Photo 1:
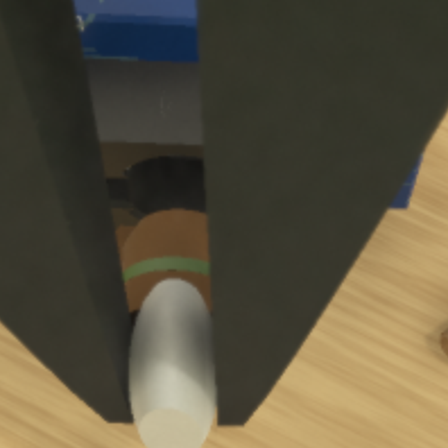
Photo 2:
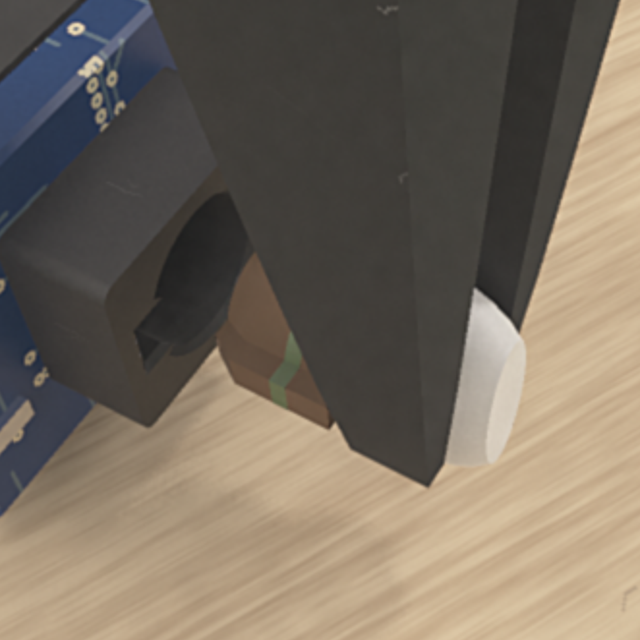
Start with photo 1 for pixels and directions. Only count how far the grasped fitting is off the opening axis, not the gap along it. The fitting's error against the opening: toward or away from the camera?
Toward
